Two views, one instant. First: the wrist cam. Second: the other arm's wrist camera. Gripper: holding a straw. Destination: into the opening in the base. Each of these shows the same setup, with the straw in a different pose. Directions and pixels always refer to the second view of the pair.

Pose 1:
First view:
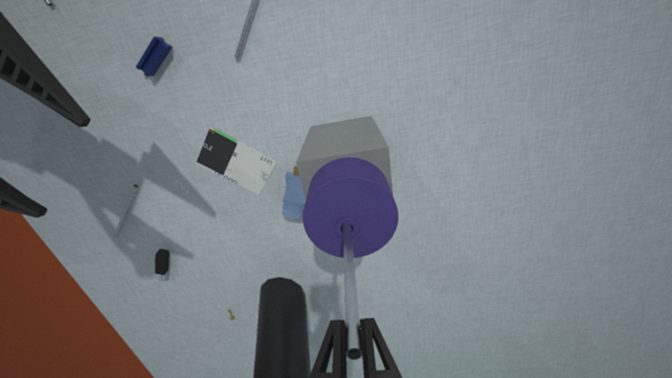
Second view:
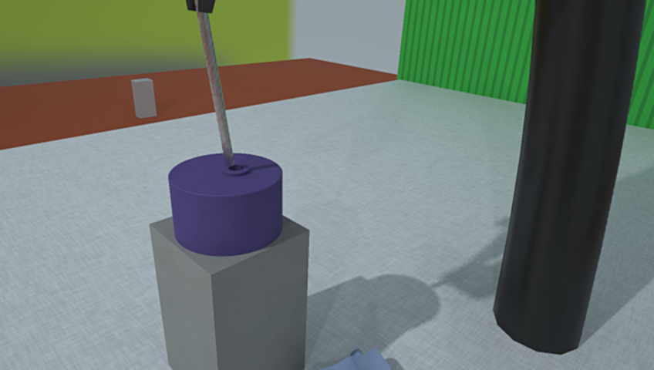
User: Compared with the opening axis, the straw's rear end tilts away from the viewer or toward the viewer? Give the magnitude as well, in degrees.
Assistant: Toward, 3 degrees
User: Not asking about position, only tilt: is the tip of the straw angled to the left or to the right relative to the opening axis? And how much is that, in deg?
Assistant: Right, 7 degrees
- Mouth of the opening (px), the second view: (236, 167)
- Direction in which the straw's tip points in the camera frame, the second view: [0.06, 0.88, 0.48]

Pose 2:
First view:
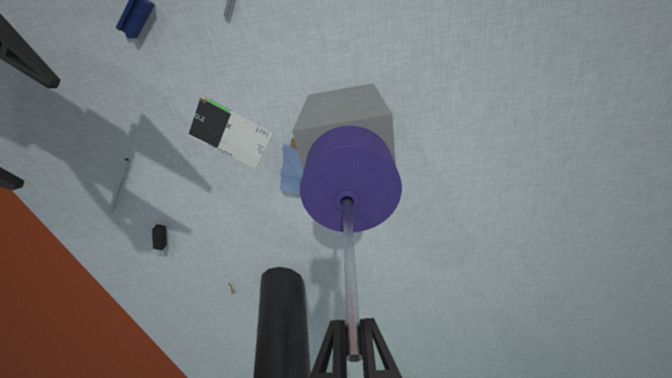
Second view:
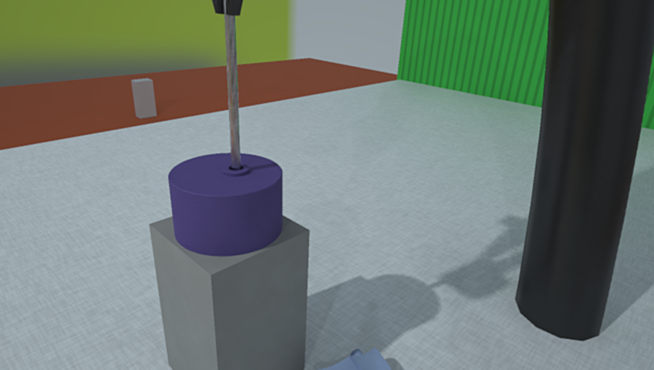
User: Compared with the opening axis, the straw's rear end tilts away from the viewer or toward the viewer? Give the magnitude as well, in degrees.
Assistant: 0 degrees
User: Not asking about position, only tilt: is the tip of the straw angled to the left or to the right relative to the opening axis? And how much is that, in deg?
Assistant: 0 degrees
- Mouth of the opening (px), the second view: (236, 167)
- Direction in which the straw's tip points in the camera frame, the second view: [-0.05, 0.91, 0.41]
